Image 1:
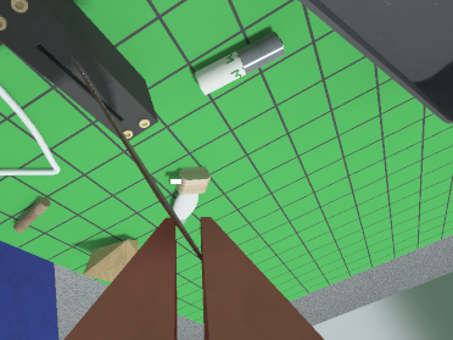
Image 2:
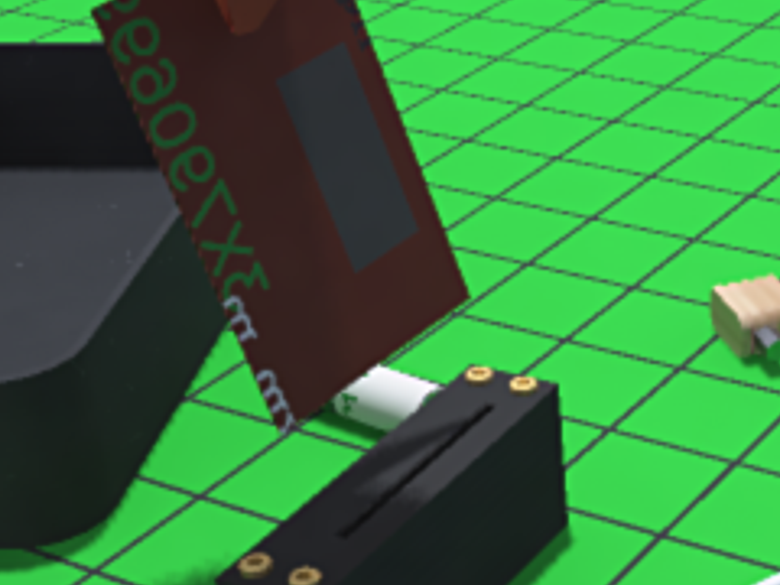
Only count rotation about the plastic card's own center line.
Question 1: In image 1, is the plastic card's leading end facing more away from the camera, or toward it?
Away
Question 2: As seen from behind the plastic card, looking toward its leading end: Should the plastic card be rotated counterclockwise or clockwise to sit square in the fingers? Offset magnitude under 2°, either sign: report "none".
Clockwise
